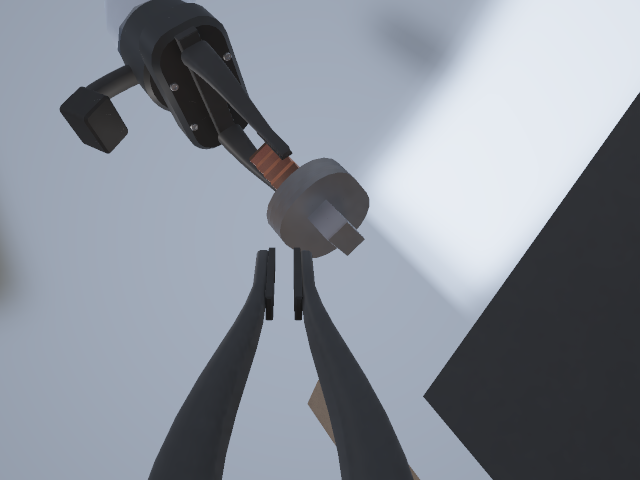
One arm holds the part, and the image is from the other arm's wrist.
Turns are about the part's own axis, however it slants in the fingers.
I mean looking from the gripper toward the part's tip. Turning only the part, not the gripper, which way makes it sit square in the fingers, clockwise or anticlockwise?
anticlockwise
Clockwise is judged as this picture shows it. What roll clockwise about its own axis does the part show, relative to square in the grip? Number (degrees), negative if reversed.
-19
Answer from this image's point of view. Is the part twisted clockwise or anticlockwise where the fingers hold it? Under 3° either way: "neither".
anticlockwise
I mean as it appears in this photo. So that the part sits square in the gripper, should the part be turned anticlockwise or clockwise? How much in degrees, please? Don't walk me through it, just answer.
clockwise, 19°
